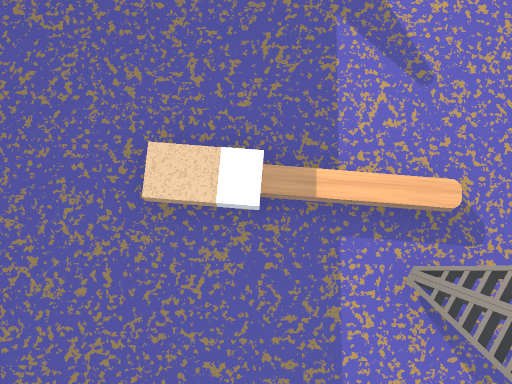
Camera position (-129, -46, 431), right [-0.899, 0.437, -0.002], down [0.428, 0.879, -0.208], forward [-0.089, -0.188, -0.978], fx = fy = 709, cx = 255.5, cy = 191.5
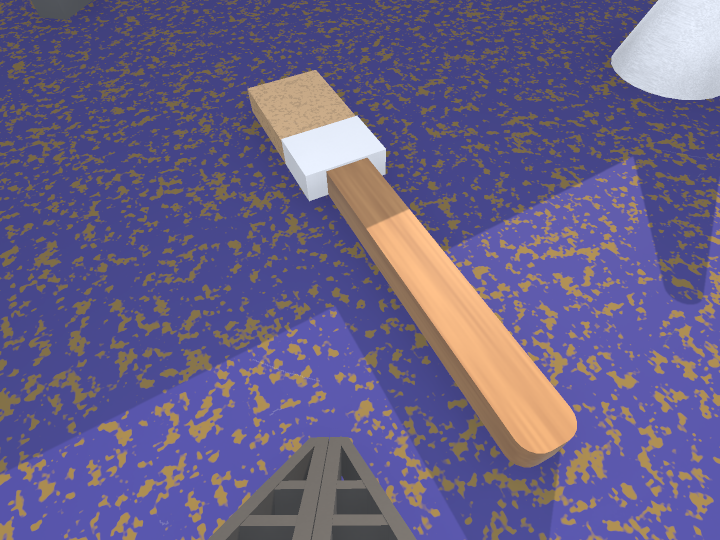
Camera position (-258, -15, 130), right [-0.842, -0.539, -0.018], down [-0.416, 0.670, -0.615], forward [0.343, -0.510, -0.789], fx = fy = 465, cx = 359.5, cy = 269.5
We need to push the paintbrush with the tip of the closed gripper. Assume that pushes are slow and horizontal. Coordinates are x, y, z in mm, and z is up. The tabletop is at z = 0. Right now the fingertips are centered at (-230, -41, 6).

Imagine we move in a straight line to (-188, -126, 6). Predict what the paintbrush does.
It slides, and turns counterclockwise by about 10° (seen from above).

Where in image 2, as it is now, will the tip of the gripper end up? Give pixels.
(366, 198)

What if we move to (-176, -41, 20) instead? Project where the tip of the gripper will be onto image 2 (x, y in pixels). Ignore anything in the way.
(166, 328)
